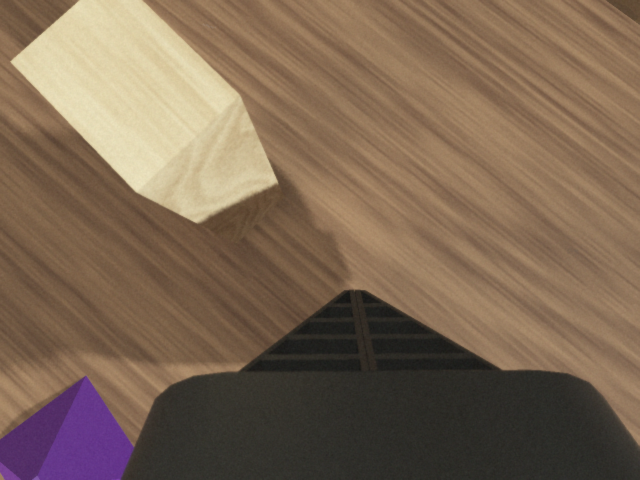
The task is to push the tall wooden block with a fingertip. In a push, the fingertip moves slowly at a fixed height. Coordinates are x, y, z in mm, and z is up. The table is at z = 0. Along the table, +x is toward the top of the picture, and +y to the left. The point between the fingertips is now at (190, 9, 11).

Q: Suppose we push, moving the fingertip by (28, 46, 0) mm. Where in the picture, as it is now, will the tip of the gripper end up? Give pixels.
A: (220, 221)

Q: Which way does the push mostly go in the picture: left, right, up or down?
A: left

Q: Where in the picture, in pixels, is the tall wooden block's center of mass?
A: (195, 152)

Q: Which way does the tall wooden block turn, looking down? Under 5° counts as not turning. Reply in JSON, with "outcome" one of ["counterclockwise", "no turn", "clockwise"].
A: {"outcome": "clockwise"}

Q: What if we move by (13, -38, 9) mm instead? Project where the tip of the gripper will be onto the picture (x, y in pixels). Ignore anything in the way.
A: (473, 260)
